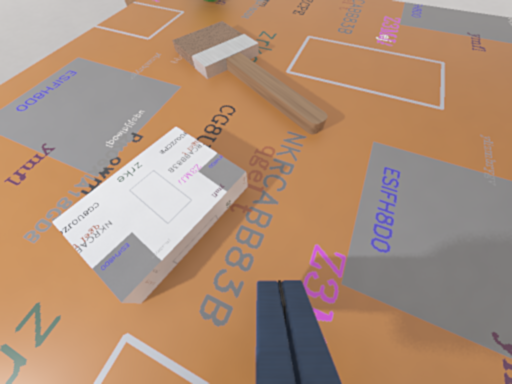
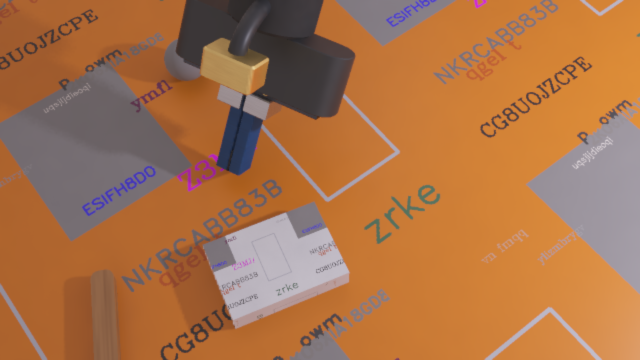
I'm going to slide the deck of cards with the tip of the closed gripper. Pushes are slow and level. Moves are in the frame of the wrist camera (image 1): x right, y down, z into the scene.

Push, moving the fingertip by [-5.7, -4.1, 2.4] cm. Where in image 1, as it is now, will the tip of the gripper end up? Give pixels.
[183, 215]

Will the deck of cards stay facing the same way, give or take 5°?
Yes

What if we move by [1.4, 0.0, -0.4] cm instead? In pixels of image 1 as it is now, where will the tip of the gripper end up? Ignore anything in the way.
[308, 303]

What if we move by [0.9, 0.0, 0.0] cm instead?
[297, 300]
